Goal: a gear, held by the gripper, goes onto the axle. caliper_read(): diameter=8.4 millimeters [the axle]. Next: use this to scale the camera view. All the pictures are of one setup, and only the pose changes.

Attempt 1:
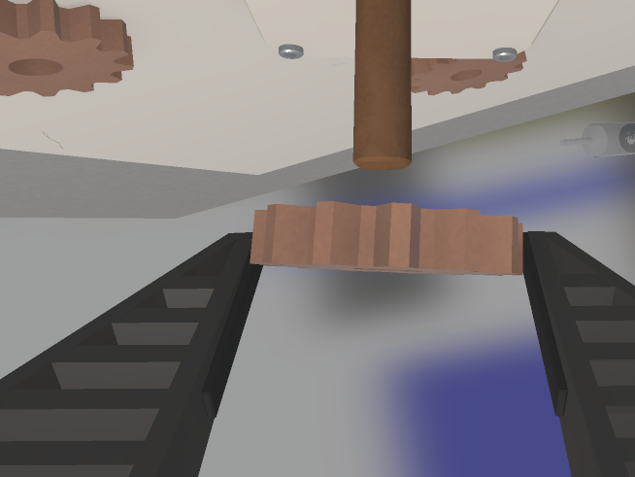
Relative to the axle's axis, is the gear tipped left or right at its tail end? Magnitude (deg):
2° left
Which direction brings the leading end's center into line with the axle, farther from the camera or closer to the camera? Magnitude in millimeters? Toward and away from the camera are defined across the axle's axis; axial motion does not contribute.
1.5 mm closer
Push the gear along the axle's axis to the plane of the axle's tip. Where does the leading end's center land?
[390, 167]

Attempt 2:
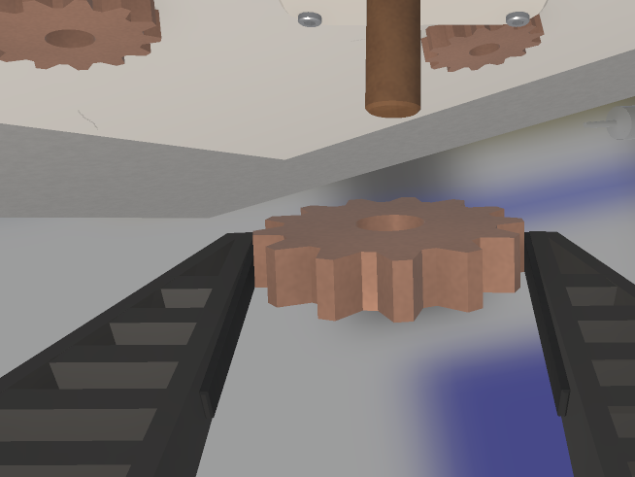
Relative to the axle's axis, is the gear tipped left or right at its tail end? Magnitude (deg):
2° right
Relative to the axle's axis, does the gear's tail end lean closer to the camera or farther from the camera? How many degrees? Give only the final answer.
18° farther
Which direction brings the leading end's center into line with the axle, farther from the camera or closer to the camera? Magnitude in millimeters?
1.6 mm farther
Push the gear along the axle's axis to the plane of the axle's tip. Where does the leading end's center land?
[390, 109]
